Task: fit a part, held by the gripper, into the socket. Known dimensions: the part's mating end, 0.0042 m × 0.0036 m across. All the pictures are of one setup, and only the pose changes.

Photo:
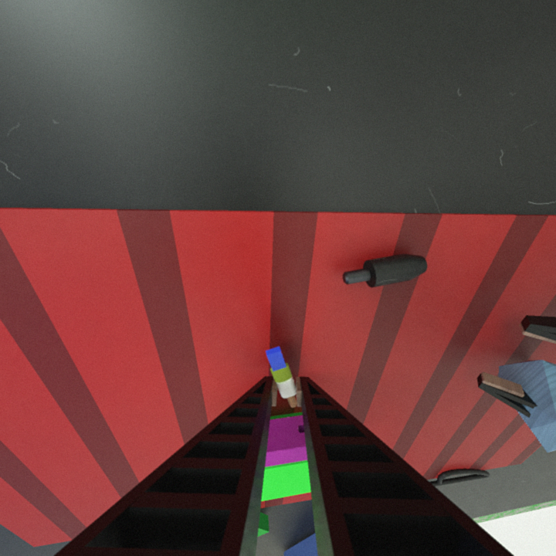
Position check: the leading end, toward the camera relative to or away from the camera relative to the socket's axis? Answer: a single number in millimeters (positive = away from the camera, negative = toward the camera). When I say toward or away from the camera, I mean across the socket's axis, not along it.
6.0
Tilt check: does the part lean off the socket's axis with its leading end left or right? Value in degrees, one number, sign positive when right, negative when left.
11
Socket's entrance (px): (301, 428)
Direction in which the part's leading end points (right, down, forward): [0.22, 0.79, 0.57]
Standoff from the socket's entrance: 11.8 mm

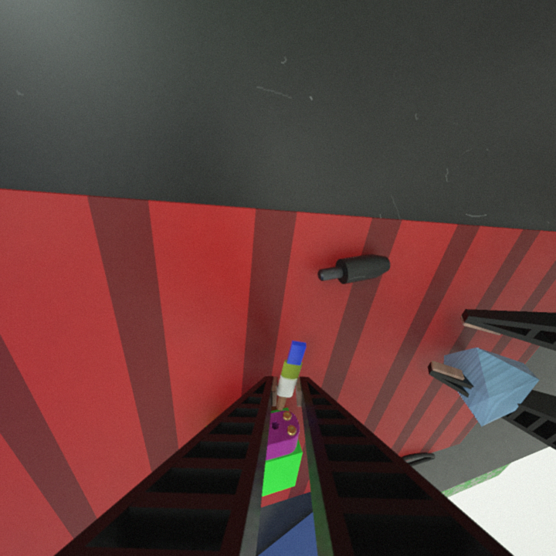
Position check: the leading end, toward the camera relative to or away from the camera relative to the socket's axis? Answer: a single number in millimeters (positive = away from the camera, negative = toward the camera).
2.9
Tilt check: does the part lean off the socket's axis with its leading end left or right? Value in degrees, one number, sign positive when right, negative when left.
-6
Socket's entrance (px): (275, 425)
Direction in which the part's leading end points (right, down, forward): [-0.17, 0.86, 0.49]
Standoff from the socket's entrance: 12.2 mm

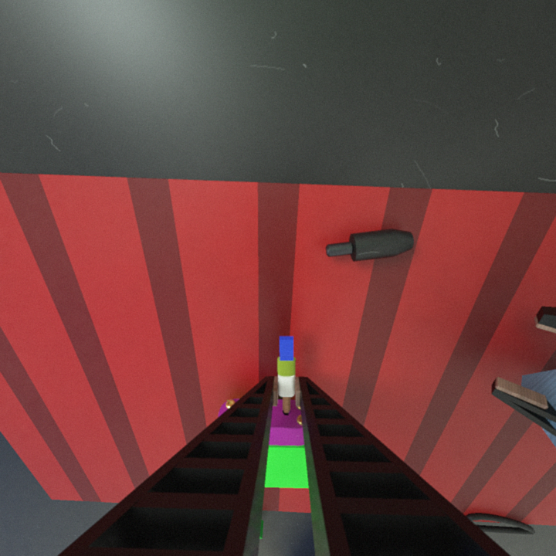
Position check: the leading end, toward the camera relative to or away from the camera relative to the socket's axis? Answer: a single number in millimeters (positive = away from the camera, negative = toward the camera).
0.0
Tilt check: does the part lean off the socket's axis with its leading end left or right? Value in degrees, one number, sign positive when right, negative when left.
0
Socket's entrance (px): (286, 411)
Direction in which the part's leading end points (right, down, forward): [0.01, 0.91, 0.42]
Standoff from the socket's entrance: 1.5 mm

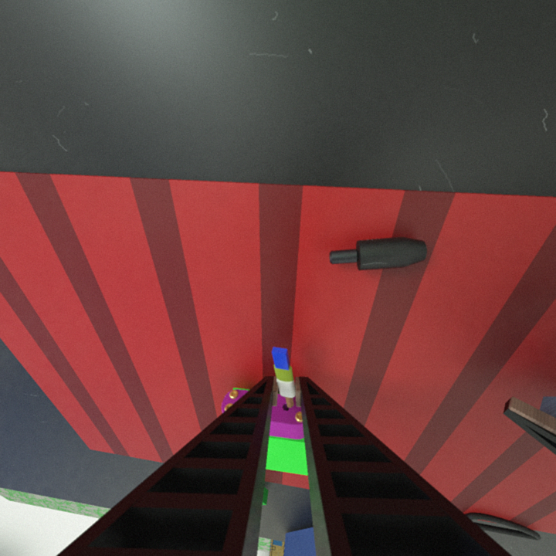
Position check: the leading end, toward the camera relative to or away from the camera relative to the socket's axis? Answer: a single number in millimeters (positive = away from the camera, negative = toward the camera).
-0.1
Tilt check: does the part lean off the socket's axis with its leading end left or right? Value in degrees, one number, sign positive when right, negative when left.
6
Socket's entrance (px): (286, 406)
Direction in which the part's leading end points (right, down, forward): [0.12, 0.80, 0.58]
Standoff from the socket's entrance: 2.7 mm

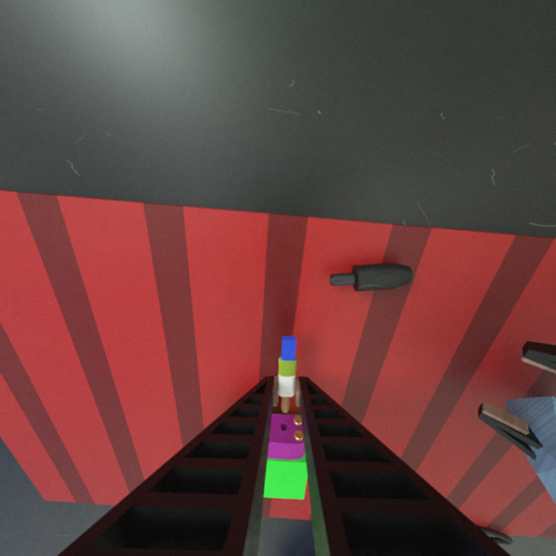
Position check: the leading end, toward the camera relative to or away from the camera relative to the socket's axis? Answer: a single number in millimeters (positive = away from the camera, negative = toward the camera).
0.0
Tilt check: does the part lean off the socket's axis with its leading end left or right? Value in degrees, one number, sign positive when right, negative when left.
0
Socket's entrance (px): (284, 426)
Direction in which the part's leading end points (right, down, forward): [-0.03, 0.91, 0.42]
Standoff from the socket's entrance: 14.4 mm

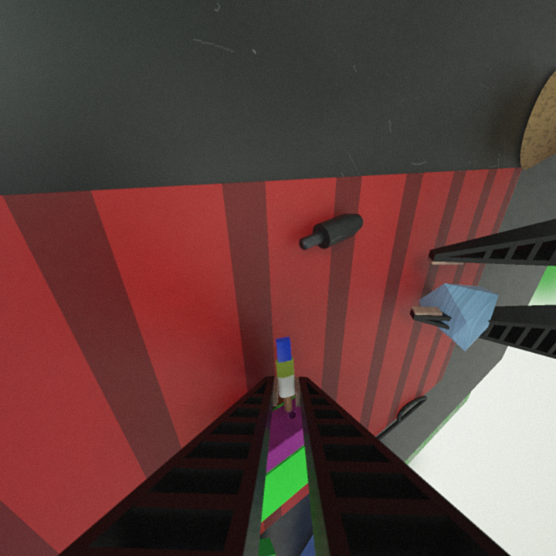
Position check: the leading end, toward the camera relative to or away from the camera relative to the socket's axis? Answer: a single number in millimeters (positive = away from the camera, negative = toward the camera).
3.1
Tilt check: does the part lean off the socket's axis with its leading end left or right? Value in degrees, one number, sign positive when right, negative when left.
0
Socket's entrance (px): (292, 414)
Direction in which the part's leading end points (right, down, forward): [0.07, 0.90, 0.44]
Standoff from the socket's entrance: 0.2 mm
